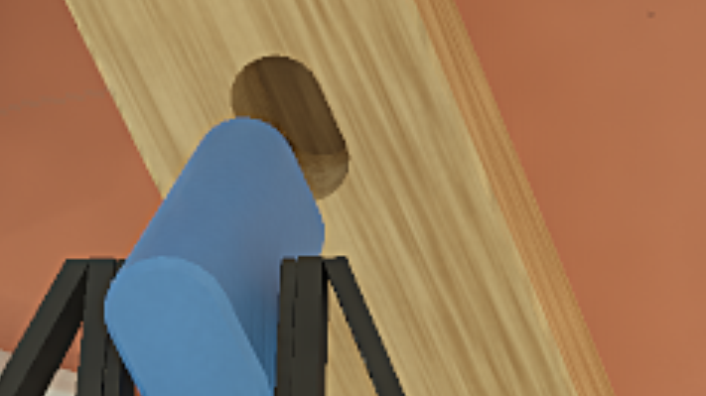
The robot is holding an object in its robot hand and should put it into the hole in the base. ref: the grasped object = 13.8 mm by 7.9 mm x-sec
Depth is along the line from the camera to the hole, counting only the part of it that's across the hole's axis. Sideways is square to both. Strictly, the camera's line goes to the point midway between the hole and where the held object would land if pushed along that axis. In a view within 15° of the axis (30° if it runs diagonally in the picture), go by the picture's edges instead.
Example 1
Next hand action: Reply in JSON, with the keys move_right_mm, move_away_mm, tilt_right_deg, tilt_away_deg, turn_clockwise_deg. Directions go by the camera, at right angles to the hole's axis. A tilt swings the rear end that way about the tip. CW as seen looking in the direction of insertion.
{"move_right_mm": -0.1, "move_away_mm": 0.2, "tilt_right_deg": 0, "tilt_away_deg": 0, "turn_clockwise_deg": 0}

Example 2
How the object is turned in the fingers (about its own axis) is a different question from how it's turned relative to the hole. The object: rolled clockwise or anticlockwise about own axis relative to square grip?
Anticlockwise
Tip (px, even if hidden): [262, 195]
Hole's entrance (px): [290, 130]
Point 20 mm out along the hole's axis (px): [257, 201]
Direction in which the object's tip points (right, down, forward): [0.02, -0.36, 0.93]
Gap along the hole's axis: 19.1 mm
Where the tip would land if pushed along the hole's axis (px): [292, 128]
